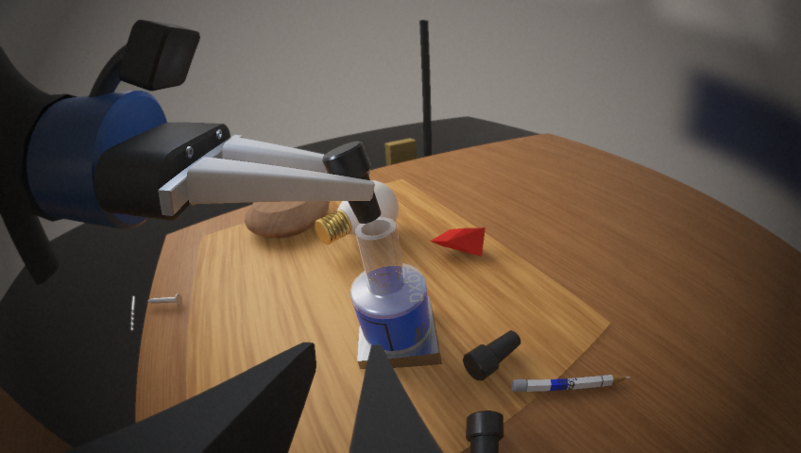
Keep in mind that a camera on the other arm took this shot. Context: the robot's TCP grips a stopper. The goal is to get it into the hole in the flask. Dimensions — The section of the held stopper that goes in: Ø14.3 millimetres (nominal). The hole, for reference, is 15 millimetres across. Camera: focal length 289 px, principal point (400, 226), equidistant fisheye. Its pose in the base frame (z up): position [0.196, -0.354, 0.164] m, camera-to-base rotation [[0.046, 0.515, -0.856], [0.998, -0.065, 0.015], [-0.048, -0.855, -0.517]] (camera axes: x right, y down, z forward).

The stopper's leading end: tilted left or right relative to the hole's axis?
right
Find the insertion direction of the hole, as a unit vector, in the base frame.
[0.00, 0.07, -1.00]
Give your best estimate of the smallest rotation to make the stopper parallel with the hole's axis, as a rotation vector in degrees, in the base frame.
[-11, 1, 0]
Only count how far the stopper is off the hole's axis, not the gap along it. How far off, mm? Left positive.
1.9 mm
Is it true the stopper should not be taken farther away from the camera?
Yes
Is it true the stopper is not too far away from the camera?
No
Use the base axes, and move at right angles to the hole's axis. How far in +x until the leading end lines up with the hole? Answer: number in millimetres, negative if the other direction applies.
2.9
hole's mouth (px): (375, 227)
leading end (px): (369, 216)
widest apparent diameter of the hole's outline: 30 px
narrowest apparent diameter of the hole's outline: 15 px
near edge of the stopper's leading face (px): (370, 222)
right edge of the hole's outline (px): (390, 224)
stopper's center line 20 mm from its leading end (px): (354, 181)
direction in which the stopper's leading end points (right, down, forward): [0.31, 0.82, 0.48]
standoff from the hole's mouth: 4.8 mm
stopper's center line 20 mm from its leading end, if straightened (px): (362, 179)
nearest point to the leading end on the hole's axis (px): (374, 219)
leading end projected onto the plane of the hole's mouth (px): (371, 225)
